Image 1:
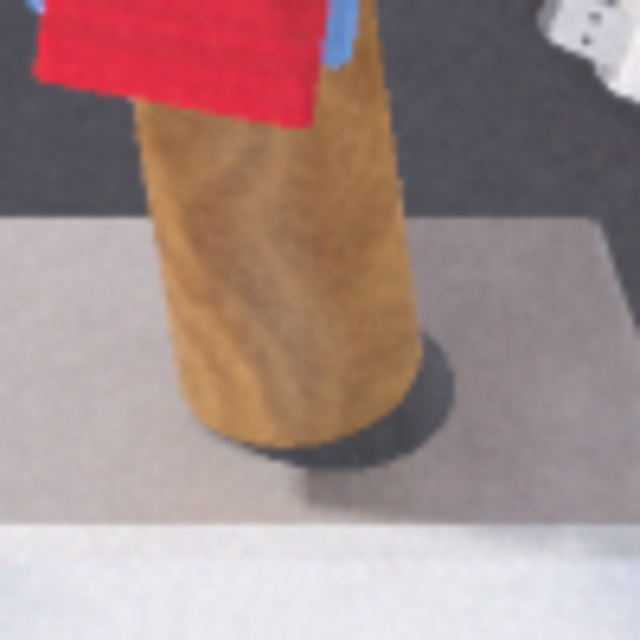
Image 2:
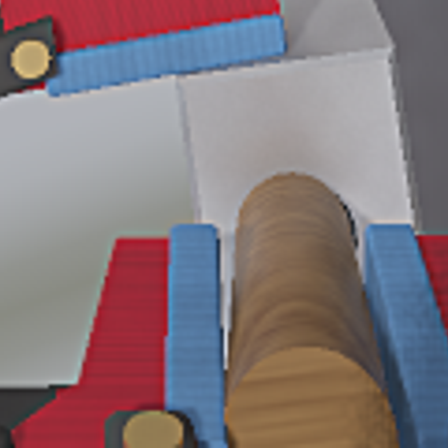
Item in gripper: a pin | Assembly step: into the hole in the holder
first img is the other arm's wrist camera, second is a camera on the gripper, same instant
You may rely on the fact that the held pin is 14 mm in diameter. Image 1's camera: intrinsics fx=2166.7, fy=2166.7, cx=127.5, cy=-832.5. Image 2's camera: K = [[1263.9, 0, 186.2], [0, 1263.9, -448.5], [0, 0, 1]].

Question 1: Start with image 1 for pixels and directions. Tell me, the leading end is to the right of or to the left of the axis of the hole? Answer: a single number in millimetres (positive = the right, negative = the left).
-1

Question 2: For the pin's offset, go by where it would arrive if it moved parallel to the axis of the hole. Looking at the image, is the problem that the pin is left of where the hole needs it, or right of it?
It's left of it.

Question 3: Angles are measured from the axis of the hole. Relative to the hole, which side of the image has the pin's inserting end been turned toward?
Right

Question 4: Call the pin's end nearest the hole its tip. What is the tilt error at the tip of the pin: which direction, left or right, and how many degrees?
Right, 8.3°
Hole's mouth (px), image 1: [323, 375]
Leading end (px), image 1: [297, 354]
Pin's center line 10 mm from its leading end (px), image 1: [273, 194]
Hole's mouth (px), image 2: [297, 241]
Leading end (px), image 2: [293, 234]
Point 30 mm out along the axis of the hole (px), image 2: [315, 379]
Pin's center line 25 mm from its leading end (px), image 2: [298, 307]
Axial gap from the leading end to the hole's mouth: 2 mm
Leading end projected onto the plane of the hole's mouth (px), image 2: [292, 229]
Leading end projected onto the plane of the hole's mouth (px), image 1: [297, 379]
